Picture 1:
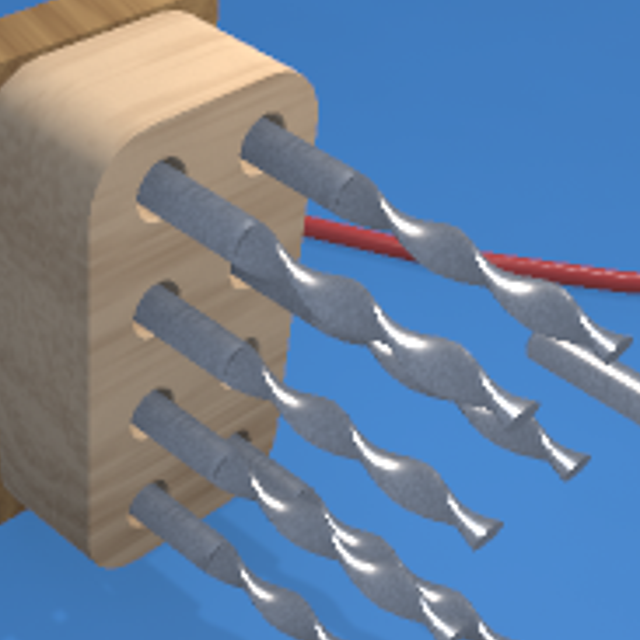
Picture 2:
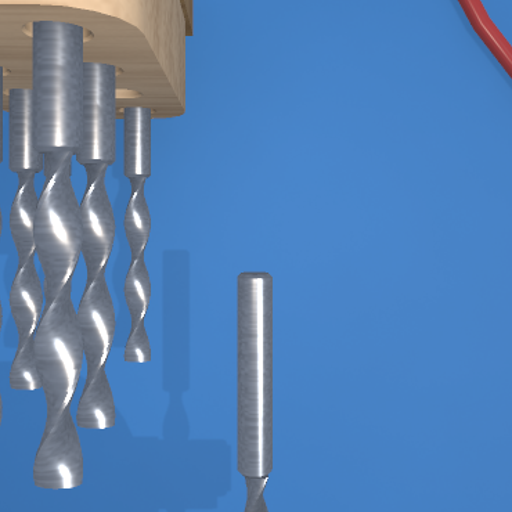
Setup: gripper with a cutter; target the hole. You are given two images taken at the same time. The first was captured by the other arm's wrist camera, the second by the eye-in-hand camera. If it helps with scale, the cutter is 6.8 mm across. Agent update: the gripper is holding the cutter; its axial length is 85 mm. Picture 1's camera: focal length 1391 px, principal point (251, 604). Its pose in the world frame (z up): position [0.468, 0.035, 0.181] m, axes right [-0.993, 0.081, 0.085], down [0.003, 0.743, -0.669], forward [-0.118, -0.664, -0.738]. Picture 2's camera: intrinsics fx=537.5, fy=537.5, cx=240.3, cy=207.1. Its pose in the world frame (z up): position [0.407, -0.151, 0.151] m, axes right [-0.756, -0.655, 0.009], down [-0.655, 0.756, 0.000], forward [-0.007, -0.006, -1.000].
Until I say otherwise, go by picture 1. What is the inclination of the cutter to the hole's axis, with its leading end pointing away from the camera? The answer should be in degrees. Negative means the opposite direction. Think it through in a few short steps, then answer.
Leading end at (536, 338)
10 mm back along its center line: (586, 367)
If it were straight, that would be at (586, 367)
The difference has a component of 0.0 px away from the camera
At about 2.14 px/mm, that's 0.0 / 2.14 = 0.0 mm
Its tail end leans asin(0.0 / 10) = 0° that way
=> 0
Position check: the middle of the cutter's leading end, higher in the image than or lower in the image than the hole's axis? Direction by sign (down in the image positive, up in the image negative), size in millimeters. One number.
-29.4
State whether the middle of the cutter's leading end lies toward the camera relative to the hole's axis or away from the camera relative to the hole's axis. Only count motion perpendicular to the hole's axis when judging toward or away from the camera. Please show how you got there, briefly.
Picture 1: leading end at (536, 338), hole at (241, 363)
Picture 2: leading end at (254, 273), hole at (120, 93)
Let g be the gap along the axis, d the offset away from picture 1's camera, and s the offset downward in picture 1
s ≈ -29.4 mm
In picture 1 it looks 37.4 mm out along the axis: 0.85 g + 0.52 d + 0.04 s = 37.4
In picture 2 it looks 25.3 mm across the axis (right is positive): 0.87 d - 0.49 s = 25.3
Solving: g = 37.7 mm, d = 12.5 mm
=> away
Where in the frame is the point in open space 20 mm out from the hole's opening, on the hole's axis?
(327, 422)
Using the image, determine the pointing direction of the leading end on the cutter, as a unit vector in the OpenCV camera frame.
[-0.71, -0.56, 0.43]
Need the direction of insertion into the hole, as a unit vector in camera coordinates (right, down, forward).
[-0.71, -0.56, 0.43]
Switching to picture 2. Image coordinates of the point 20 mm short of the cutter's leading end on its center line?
(254, 376)
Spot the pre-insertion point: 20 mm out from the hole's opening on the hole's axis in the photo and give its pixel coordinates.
(120, 185)
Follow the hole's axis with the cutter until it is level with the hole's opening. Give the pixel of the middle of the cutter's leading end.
(254, 79)
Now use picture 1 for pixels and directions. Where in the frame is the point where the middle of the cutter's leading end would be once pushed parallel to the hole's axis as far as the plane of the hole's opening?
(363, 235)
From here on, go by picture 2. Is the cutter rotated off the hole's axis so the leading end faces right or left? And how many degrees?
0°
